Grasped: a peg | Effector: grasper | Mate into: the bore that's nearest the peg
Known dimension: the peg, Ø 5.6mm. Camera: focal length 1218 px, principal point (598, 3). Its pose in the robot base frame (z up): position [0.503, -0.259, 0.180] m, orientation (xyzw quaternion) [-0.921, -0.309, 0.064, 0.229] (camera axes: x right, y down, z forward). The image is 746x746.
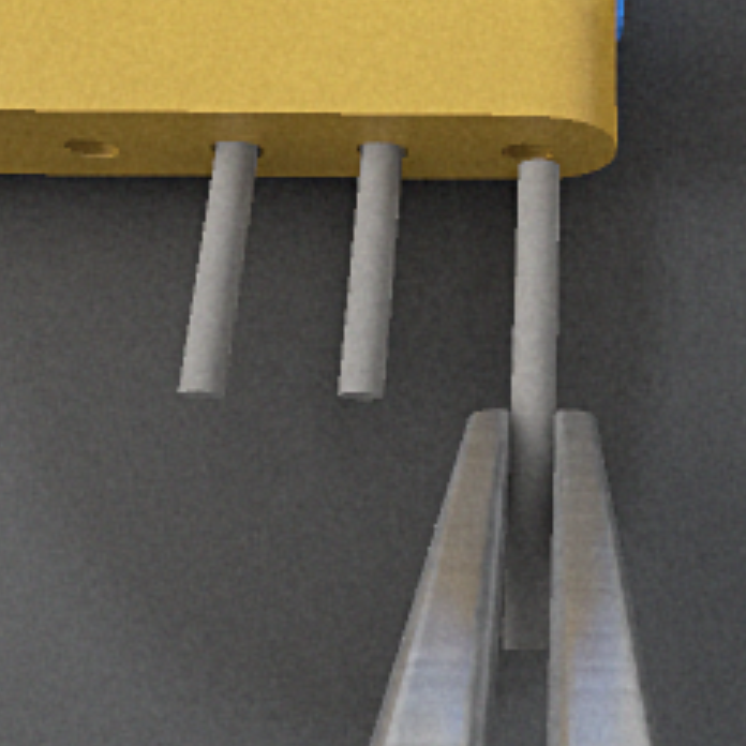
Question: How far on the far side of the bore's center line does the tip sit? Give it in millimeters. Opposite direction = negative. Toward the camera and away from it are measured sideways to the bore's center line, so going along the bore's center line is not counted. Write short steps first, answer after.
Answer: Tip at (539, 166), bore at (526, 153)
Gap along the axis ≈ 2.0 mm
Pushed straight in, it lands at (539, 152)
Its miss has a component of 0.6 px toward the camera
Scale that way ≈ 2.54 px/mm
Offset = 0.6 / 2.54 = 0.2 mm
Answer: -0.2

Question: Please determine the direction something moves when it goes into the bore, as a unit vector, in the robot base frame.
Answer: [-0.60, 0.80, 0.00]

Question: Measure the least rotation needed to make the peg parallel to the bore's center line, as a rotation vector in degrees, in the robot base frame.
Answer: [0, 0, 0]

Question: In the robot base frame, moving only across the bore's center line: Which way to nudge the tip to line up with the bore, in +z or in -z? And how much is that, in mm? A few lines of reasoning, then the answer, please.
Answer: Move right ≈ -1.8 mm, along [0.80, 0.60, -0.03]
Move away from the camera ≈ 0.2 mm, along [-0.03, -0.02, -1.00]
z: -1.8 × -0.03 + 0.2 × -1.0 = -0.1 mm
Answer: 0.1 mm -z

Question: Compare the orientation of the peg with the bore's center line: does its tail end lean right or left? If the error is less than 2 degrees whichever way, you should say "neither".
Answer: neither

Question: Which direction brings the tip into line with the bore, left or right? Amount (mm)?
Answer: 1.8 mm left

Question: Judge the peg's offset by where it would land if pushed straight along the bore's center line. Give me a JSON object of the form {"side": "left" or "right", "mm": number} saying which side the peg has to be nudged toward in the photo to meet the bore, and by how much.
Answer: {"side": "left", "mm": 1.8}
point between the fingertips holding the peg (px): (532, 433)
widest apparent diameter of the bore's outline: 48 px
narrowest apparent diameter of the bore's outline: 17 px
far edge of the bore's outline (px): (526, 161)
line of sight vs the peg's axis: 70 degrees
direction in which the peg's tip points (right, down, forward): [0.00, -0.89, 0.46]
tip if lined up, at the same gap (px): (526, 167)
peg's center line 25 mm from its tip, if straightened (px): (534, 352)
